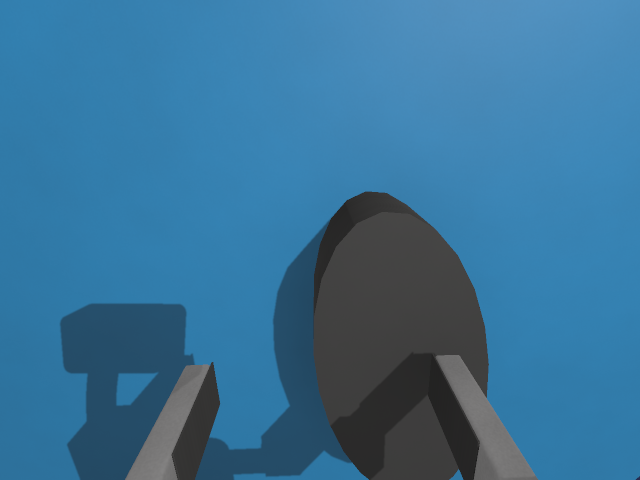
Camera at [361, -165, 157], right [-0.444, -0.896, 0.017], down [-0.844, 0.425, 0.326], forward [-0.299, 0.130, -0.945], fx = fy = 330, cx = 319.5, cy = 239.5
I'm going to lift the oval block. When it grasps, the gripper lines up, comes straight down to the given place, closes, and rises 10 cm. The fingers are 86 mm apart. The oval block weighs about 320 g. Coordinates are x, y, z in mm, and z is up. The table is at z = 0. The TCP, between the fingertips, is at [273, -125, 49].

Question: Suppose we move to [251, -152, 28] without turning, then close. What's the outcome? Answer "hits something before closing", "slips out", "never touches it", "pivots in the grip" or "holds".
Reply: holds

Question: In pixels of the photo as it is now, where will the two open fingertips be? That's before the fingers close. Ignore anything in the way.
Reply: [304, 363] and [486, 356]
